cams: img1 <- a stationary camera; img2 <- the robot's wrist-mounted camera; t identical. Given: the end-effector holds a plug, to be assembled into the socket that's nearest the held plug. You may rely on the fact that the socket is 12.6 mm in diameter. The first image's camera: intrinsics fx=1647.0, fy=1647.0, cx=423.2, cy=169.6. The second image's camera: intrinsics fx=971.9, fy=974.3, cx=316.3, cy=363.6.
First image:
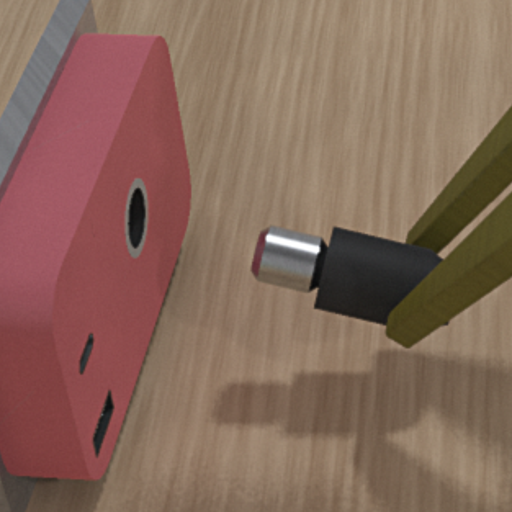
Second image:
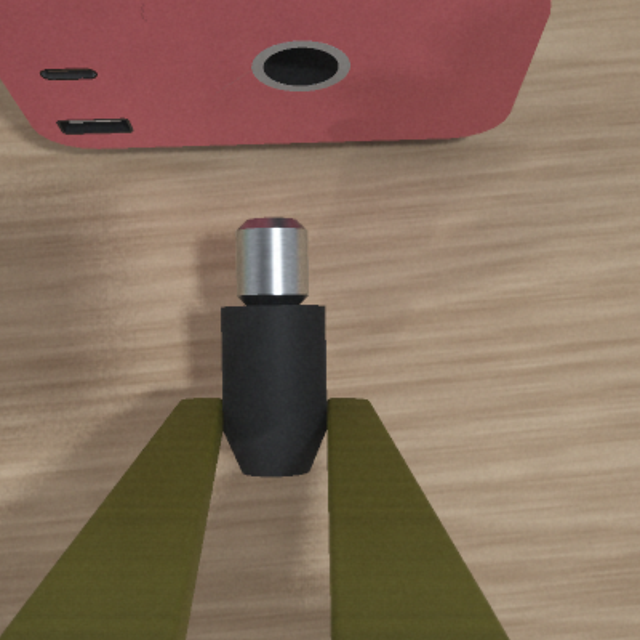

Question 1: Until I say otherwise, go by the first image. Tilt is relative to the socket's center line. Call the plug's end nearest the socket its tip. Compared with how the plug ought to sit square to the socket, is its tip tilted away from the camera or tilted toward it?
Toward it

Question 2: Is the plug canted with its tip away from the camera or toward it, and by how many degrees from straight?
Tip toward the camera, 9°

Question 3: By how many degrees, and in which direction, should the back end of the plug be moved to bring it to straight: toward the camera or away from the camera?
9°, toward the camera

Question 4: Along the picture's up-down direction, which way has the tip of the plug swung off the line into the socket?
Upward

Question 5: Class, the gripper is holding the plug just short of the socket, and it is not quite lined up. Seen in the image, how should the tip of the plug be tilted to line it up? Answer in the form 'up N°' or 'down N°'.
down 11°

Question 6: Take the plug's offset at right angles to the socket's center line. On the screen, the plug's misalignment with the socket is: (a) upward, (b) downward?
(b) downward

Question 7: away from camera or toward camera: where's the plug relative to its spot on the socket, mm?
toward camera, 2.3 mm
